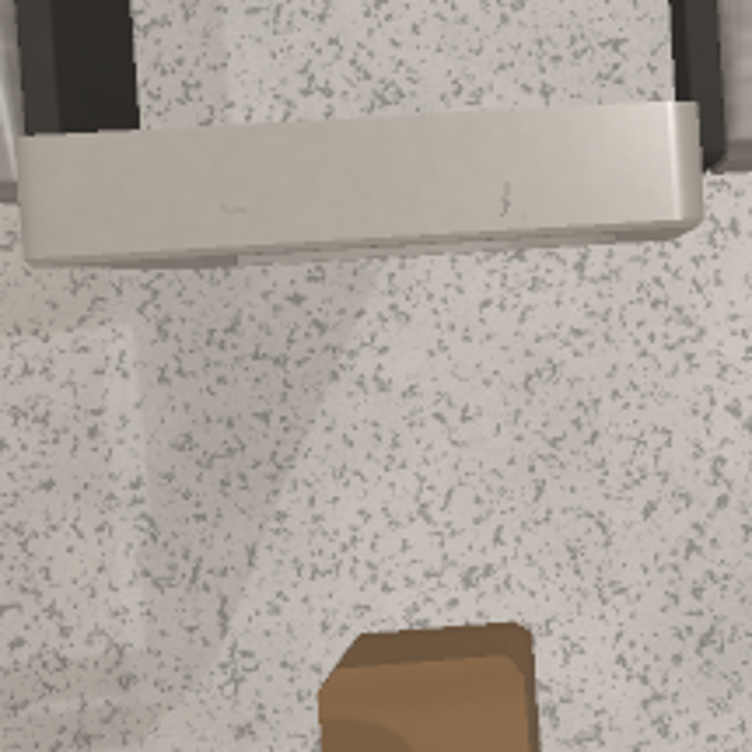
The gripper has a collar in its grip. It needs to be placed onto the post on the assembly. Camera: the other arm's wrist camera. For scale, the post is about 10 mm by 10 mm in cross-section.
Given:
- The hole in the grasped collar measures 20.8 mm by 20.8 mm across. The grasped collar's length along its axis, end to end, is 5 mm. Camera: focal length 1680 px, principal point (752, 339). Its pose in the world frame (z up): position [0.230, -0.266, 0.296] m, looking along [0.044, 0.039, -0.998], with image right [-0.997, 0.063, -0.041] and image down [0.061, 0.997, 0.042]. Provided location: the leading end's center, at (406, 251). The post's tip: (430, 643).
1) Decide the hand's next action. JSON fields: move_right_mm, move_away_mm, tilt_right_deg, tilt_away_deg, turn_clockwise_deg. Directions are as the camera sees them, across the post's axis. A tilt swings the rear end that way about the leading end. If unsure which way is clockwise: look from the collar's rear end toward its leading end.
{"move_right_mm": -0.2, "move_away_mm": 3.2, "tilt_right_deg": 0, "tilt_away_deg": 0, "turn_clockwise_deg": 0}
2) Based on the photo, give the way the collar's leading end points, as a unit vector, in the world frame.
[0.00, 1.00, 0.00]
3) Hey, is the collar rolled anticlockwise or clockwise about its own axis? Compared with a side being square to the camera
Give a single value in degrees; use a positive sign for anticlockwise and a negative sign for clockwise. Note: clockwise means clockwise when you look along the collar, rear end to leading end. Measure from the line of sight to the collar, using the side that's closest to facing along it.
-6
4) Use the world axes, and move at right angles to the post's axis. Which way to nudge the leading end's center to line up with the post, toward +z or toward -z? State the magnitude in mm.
-z, 3.0 mm
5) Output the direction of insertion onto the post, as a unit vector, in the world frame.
[0.00, 1.00, 0.00]
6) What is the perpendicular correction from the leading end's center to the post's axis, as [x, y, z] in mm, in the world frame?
[1.0, 0.0, -3.0]
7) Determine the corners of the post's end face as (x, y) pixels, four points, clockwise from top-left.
(360, 633), (514, 621), (505, 655), (336, 668)
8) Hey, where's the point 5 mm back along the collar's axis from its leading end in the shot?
(399, 150)
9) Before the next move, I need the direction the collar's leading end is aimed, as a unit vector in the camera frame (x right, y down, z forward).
[0.06, 1.00, 0.04]
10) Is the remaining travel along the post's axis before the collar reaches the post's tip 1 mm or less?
No
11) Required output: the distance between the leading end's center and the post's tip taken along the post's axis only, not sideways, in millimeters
20.3 mm
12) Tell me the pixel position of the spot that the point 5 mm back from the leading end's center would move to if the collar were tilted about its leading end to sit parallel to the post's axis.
(399, 150)
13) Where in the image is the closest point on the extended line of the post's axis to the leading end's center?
(402, 252)
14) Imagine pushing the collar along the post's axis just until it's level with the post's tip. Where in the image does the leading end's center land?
(435, 656)
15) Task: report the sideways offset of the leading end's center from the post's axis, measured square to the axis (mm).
3.2 mm
